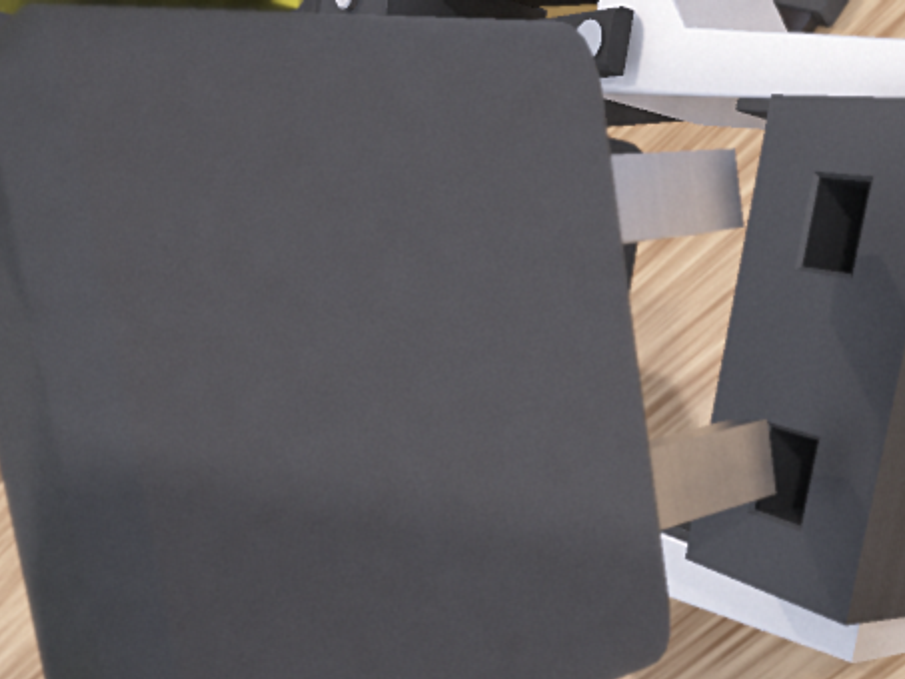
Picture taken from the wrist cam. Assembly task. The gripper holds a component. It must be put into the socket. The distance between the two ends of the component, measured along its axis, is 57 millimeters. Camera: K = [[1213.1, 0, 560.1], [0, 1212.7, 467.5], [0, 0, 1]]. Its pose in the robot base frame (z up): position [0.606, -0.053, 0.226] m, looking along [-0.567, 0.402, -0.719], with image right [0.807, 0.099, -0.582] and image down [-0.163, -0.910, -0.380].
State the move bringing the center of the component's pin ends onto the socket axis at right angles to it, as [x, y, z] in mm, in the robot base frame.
[0.8, -2.0, -0.5]
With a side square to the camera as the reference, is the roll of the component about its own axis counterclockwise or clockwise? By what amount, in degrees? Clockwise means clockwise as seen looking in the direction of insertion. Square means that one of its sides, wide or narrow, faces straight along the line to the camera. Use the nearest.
clockwise, 4°
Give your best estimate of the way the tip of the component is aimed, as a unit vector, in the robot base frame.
[0.31, 0.50, -0.81]
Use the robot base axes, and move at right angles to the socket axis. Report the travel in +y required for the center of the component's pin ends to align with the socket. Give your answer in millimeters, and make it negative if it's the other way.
-2
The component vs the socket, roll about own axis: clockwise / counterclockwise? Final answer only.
counterclockwise
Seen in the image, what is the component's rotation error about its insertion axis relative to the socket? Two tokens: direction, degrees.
anticlockwise 13
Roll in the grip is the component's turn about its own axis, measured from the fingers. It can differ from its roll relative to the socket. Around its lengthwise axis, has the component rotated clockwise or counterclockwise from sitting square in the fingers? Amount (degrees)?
clockwise, 1°
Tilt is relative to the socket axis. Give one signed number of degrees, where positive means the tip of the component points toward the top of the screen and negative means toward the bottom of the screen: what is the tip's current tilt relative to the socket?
12
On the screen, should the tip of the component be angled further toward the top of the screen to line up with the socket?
No
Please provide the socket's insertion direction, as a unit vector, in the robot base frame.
[0.23, 0.34, -0.91]
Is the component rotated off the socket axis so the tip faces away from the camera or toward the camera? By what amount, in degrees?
toward, 1°
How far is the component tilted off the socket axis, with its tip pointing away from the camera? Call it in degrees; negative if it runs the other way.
-1
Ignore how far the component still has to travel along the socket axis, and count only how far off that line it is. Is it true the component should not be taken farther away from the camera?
Yes
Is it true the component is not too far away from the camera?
No
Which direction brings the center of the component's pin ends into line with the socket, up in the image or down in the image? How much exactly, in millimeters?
down, 2 mm
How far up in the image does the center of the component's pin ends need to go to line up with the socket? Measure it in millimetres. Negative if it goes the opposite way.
-2
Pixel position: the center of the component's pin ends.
[742, 325]
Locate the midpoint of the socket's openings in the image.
[807, 352]
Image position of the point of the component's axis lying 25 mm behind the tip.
[502, 369]
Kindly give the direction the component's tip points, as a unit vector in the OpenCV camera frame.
[0.77, -0.20, 0.61]
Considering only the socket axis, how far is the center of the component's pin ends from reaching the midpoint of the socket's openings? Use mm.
7 mm
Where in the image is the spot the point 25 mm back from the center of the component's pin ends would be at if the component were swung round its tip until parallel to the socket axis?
[507, 297]
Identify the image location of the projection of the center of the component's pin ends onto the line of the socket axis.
[752, 347]
